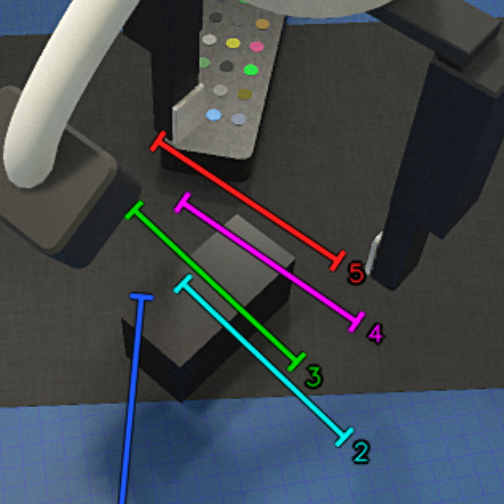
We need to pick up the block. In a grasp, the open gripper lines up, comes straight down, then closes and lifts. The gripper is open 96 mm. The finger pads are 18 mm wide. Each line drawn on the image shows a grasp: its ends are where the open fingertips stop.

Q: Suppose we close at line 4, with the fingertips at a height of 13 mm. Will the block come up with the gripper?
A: Yes
